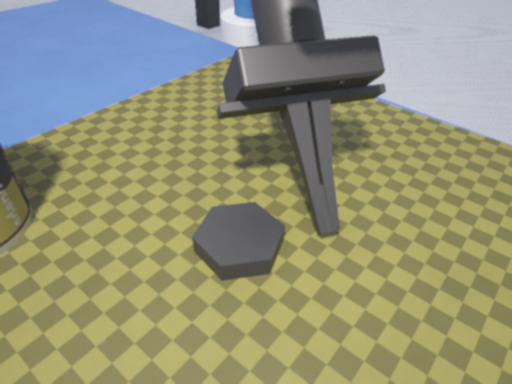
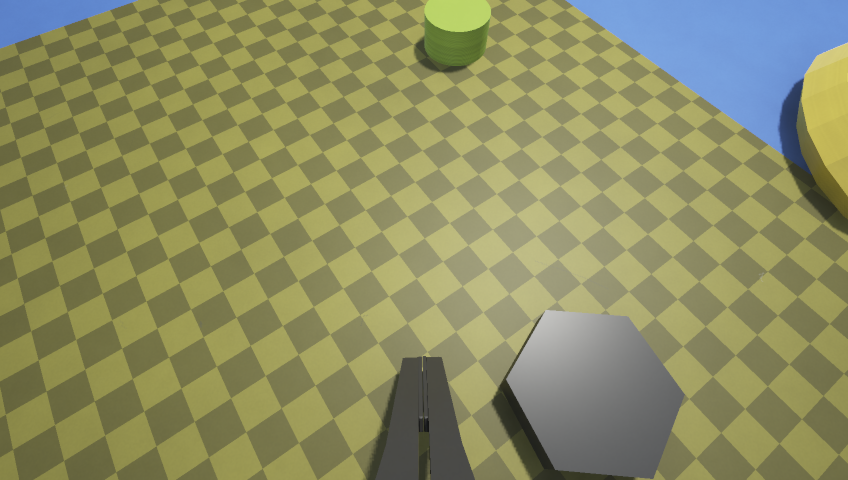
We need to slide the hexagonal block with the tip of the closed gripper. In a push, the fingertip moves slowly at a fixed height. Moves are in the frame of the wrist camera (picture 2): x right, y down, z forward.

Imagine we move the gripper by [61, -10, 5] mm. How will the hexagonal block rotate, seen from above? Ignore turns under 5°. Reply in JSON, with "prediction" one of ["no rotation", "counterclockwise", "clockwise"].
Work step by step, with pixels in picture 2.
The push goes from [422, 362] to [591, 329].
In picture 2, it goes mostly right.
The center of mass is at [587, 389].
The push's line passes above the center of mass.
Pushing right, above the center of mass, turns it clockwise.
Answer: {"prediction": "clockwise"}

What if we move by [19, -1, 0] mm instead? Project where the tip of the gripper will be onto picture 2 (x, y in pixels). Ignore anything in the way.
[476, 359]

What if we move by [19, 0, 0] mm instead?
[475, 363]

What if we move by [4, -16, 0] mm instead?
[435, 317]

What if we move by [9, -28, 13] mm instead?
[444, 278]
